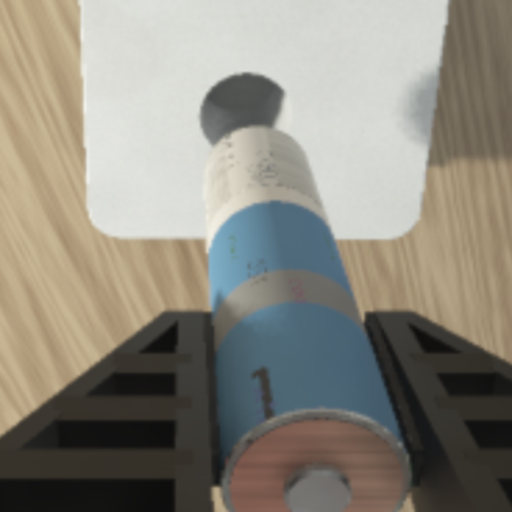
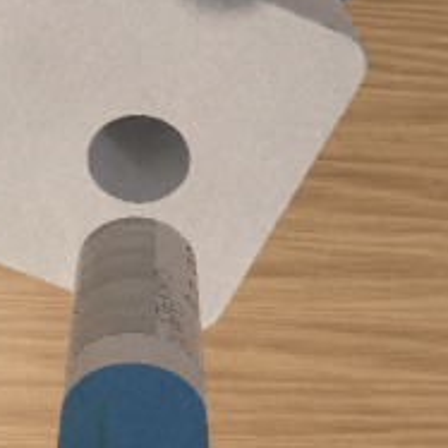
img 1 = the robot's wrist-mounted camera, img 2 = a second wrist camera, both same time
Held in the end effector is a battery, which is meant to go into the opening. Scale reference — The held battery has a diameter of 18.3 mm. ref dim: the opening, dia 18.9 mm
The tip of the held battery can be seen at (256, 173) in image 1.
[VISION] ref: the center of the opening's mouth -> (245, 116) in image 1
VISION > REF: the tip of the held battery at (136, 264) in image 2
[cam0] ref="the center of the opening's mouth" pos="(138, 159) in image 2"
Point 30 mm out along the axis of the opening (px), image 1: (259, 186)
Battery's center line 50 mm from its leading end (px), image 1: (295, 376)
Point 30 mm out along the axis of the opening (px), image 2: (136, 287)
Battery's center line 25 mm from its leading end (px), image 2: (133, 413)
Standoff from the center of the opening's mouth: 25.5 mm
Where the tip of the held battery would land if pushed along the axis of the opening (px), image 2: (138, 159)
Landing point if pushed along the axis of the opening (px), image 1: (245, 116)
